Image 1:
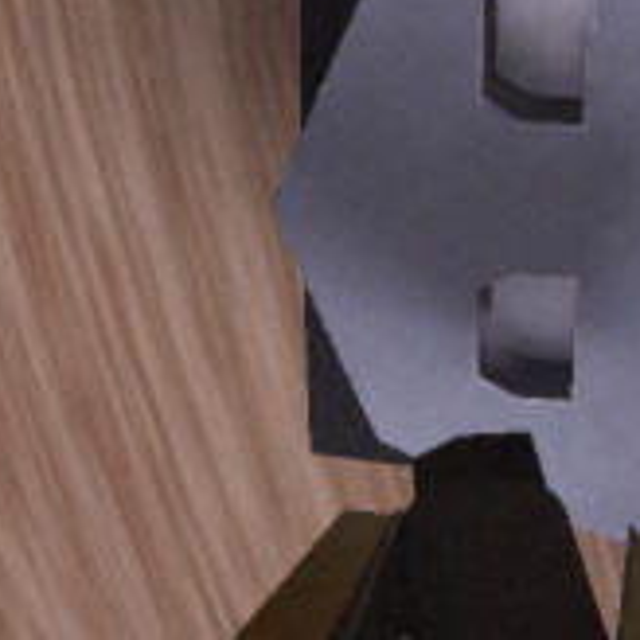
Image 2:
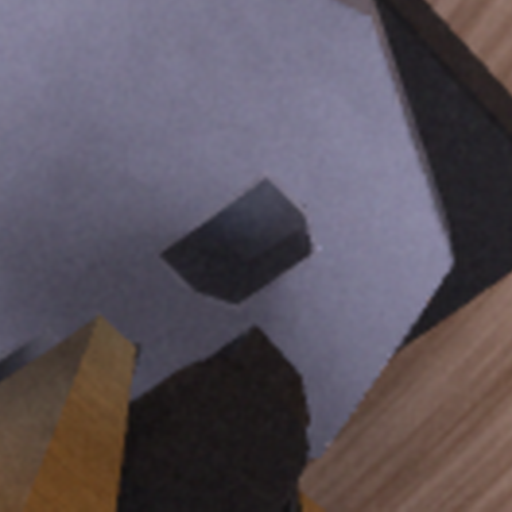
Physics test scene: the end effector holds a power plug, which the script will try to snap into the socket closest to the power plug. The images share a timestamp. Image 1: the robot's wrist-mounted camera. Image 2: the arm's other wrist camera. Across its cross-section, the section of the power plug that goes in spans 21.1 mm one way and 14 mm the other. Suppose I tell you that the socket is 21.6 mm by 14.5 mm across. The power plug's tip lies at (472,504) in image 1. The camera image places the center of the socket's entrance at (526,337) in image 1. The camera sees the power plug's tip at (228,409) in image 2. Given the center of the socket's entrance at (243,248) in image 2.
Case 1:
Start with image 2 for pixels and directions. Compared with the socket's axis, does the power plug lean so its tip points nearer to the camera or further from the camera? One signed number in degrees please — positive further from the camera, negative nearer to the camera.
10.0
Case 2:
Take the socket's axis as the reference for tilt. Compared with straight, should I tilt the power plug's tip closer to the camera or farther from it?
Closer to the camera.
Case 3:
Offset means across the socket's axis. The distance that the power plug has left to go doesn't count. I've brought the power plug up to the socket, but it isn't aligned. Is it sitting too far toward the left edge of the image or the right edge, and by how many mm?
The right edge, 1.2 mm
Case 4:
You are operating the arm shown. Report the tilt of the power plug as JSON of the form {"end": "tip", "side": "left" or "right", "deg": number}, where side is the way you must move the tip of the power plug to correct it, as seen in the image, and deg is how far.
{"end": "tip", "side": "left", "deg": 12.0}
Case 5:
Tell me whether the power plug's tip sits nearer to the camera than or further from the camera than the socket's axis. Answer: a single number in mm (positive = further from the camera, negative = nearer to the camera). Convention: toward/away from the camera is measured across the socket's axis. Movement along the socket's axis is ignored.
-0.2
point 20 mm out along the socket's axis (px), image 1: (507,402)
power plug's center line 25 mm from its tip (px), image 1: (499,631)
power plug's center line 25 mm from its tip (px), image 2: (164,495)
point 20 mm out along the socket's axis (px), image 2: (233,313)
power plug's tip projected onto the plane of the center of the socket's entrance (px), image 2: (251,248)
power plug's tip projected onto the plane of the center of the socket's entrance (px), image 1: (520,341)
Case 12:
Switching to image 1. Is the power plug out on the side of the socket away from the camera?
Yes
